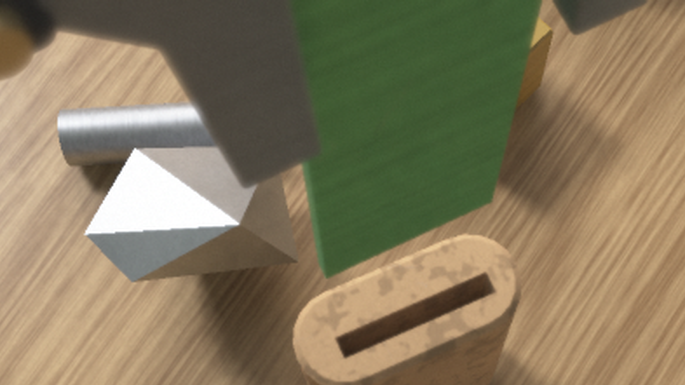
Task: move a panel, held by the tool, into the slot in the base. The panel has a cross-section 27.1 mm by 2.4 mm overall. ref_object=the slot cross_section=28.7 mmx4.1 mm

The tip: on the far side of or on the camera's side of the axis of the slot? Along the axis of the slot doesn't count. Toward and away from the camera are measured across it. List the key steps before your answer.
Tip at (406, 233), slot at (415, 314)
Gap along the axis ≈ 27.4 mm
Pushed straight in, it lands at (406, 292)
Its miss has a component of 22.1 px away from the camera
Scale that way ≈ 5.61 px/mm
Offset = 22.1 / 5.61 = 3.9 mm
Final answer: far side
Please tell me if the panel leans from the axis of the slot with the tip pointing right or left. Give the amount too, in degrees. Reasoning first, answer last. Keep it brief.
Tip at (406, 233)
50 mm back along its center line: (417, 36)
If it were straight, that would be at (405, 45)
The difference has a component of 12.5 px right
At about 10.19 px/mm, that's 12.5 / 10.19 = 1.2 mm
Its top leans asin(1.2 / 50) = 1° that way, so its tip points left
Final answer: left, 1 degree
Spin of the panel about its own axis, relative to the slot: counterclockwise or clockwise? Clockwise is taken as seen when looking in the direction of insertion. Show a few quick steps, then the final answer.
Across its tip, its midline runs from (322, 272) to (487, 195)
Matched to the slot, that would run from (321, 269) to (489, 198)
So it's rolled about 2° counterclockwise
Final answer: counterclockwise
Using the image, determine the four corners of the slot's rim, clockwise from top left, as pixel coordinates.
(334, 337), (486, 271), (496, 292), (344, 358)
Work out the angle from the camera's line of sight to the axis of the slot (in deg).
17 degrees
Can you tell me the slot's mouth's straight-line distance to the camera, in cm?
17.9 cm
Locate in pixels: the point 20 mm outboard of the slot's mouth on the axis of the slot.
(416, 276)
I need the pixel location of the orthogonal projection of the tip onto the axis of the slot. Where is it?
(417, 259)
